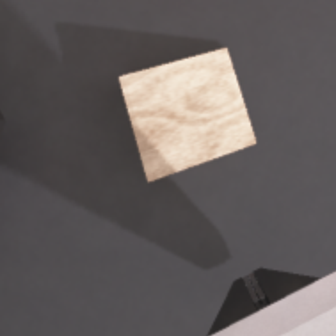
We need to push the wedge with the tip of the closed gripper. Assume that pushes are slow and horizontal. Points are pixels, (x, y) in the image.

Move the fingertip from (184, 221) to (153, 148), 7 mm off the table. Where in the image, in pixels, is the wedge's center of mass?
(175, 115)

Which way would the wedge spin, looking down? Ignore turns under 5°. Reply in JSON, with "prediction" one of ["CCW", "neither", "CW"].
{"prediction": "CW"}
